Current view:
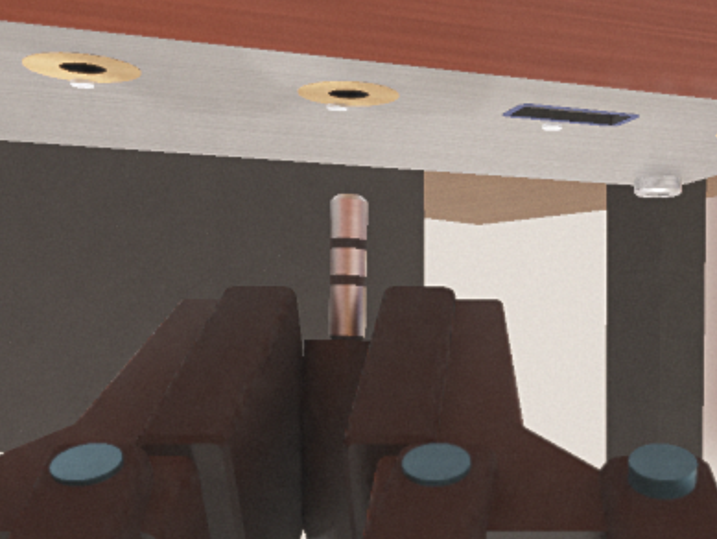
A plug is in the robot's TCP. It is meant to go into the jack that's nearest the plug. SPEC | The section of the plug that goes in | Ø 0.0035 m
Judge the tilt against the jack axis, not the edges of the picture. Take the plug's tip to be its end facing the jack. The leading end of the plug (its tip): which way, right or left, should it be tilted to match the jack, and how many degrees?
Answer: Left, 2°
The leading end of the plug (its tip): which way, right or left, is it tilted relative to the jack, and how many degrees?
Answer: Right, 2°
